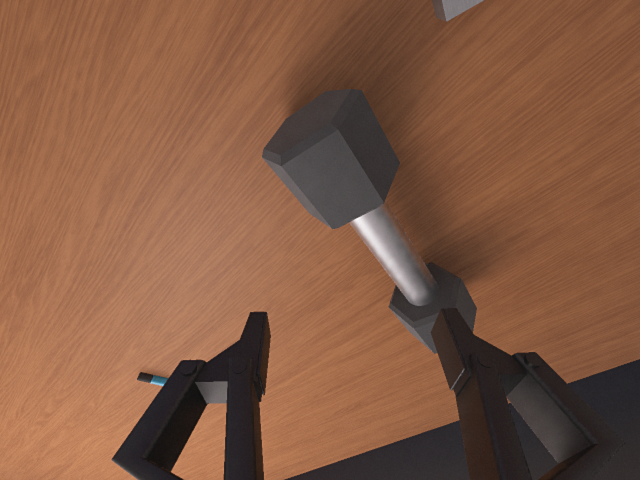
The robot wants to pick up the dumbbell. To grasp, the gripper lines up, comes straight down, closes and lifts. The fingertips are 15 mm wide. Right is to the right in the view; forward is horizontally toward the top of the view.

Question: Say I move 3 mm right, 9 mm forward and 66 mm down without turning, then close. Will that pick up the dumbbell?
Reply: No.
